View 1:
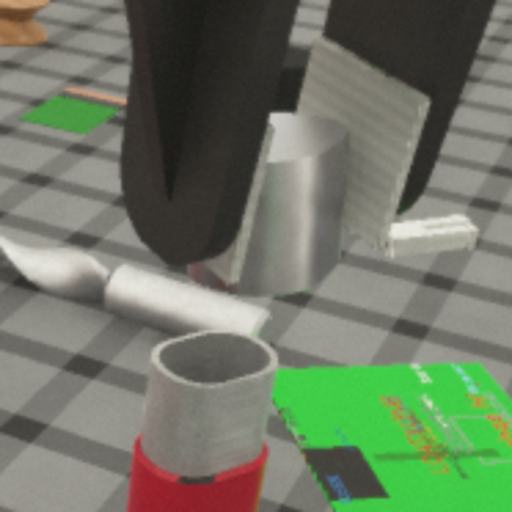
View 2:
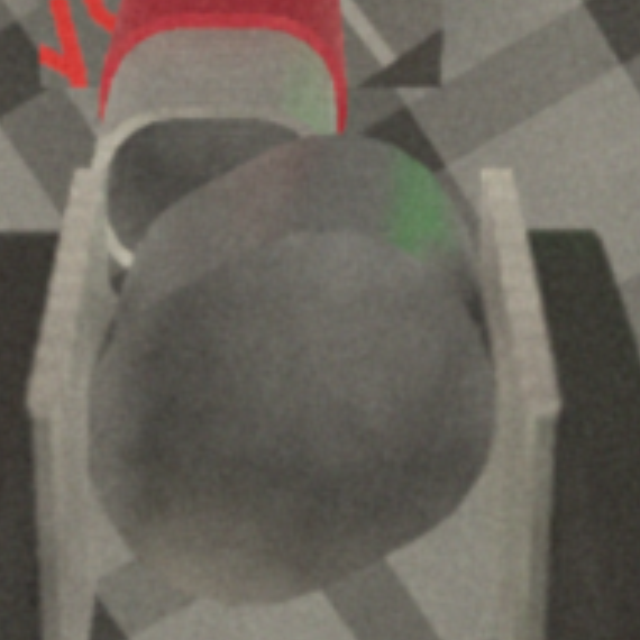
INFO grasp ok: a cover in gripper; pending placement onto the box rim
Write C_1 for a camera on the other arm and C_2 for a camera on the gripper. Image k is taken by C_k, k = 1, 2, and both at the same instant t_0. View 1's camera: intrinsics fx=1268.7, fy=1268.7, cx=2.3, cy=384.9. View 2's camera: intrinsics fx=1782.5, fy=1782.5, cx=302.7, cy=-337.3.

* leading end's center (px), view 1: (264, 265)
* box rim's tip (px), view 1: (214, 357)
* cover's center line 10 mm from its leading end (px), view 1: (266, 190)
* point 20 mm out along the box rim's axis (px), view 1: (235, 218)
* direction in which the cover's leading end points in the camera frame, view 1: [0.06, 0.89, 0.44]
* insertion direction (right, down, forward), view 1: [-0.04, 0.85, 0.53]
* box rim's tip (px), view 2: (214, 194)
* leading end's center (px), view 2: (300, 291)
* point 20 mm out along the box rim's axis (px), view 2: (199, 359)
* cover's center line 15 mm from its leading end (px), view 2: (289, 402)
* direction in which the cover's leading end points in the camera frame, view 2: [0.04, -0.04, 1.00]
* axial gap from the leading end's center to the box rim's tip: 12 mm
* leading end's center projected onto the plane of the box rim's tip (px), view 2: (300, 196)
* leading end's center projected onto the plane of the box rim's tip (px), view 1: (250, 348)
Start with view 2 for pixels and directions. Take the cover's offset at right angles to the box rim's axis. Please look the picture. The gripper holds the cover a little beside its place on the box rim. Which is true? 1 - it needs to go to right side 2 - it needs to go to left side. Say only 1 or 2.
2
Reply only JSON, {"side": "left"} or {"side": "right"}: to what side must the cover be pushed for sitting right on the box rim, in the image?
{"side": "left"}
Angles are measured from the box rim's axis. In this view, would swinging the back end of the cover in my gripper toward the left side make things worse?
Yes
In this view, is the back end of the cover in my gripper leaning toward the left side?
Yes
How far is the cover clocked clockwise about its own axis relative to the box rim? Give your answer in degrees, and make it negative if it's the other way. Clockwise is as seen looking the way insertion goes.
-29
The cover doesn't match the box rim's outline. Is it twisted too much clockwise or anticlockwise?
anticlockwise
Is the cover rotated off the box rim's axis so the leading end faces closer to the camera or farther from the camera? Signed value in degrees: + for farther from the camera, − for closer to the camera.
8
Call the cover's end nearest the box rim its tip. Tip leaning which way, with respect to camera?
Away from the camera.
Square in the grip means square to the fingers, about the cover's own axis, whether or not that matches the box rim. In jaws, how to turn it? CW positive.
+29°
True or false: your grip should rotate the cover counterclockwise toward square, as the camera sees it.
False
